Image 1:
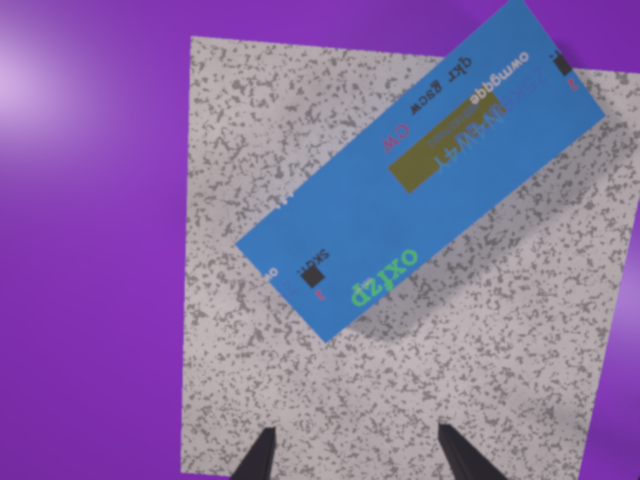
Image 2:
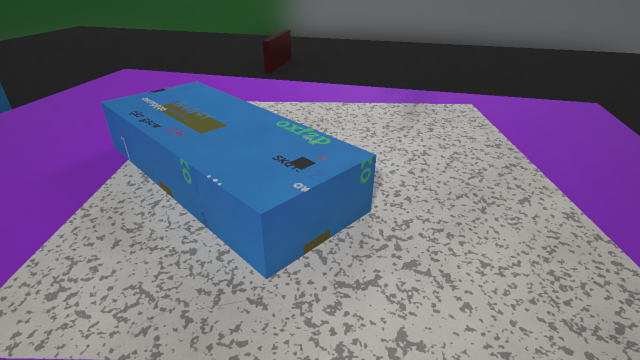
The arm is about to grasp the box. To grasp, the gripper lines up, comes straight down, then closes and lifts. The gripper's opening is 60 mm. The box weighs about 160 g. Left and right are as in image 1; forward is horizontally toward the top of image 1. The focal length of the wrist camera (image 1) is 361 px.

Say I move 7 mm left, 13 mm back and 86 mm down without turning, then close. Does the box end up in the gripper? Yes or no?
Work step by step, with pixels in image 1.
Open fingertips: (282, 356) and (380, 354)
Their height above the table: 37 mm
Way in: clear.
Between the pads: nothing. They close 5 mm to the side of it.
Answer: No

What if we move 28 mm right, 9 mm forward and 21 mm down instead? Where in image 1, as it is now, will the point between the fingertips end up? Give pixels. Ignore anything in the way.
(418, 379)

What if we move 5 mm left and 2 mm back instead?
(343, 438)

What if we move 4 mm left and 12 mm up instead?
(349, 457)
